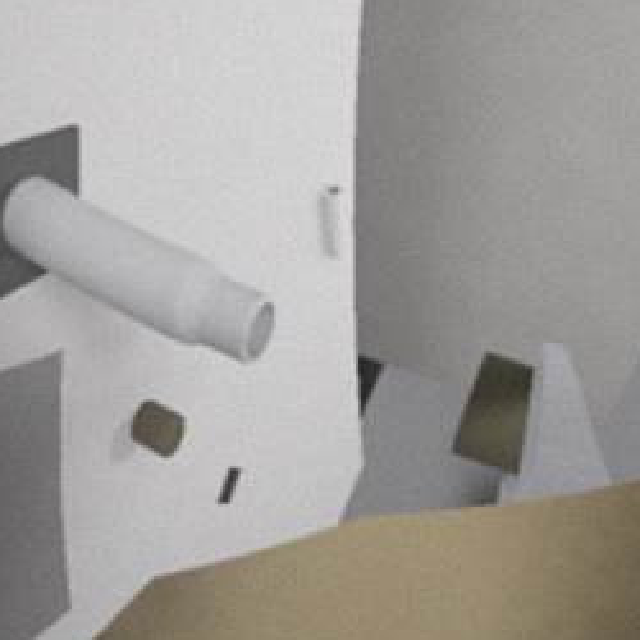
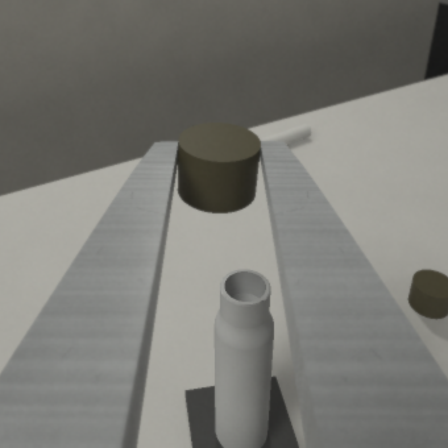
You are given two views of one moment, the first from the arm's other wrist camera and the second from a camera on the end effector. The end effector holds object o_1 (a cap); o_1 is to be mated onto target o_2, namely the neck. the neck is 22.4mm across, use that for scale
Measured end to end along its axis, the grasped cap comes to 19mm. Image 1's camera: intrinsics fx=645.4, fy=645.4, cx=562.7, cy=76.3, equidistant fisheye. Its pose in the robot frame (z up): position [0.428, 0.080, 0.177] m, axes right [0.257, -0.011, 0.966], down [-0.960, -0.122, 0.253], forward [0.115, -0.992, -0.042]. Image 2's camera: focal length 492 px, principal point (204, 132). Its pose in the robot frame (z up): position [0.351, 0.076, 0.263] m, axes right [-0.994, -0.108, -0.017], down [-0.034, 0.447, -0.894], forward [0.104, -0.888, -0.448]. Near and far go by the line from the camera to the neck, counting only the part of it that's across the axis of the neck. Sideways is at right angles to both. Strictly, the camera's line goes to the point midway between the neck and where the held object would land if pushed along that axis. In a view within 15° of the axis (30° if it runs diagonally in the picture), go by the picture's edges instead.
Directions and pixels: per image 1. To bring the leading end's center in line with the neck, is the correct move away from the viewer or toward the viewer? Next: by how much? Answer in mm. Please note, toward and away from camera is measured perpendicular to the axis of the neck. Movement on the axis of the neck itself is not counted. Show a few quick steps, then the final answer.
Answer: Image 1: leading end at (468, 402), neck at (260, 330)
Image 2: leading end at (216, 190), neck at (245, 286)
Let g be the gap along the axis, d the offset away from image 1's camera, and s the offset downward in image 1
s ≈ -0.4 mm
In image 1 it looks 50.9 mm out along the axis: 0.93 g + 0.37 d = 50.9
In image 2 it looks -10.7 mm across the axis (right is positive): 0.41 d + 0.91 s = -10.7
Solving: g = 64.8 mm, d = -25.2 mm
So: Away, 25.2 mm

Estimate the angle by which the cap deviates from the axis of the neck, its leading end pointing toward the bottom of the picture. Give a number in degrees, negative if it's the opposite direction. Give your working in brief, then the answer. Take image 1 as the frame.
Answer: Leading end at (468, 402)
10 mm back along its center line: (508, 415)
If it were straight, that would be at (509, 413)
The difference has a component of 2.3 px toward the bottom of the picture
At about 4.04 px/mm, that's 2.3 / 4.04 = 0.6 mm
Its tail end leans asin(0.6 / 10) = 3° that way, so its leading end points toward the top of the picture
So: -3
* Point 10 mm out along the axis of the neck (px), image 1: (290, 342)
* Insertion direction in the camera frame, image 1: [-0.97, -0.25, 0.04]
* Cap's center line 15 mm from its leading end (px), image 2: (219, 152)
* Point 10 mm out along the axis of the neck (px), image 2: (245, 268)
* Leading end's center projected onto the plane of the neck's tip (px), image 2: (217, 325)
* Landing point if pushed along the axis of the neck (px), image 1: (229, 315)

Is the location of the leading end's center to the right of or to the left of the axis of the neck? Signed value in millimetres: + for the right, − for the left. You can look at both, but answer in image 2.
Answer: -11.5

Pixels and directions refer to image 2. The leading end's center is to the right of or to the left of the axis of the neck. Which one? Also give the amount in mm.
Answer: Left, 11.5 mm
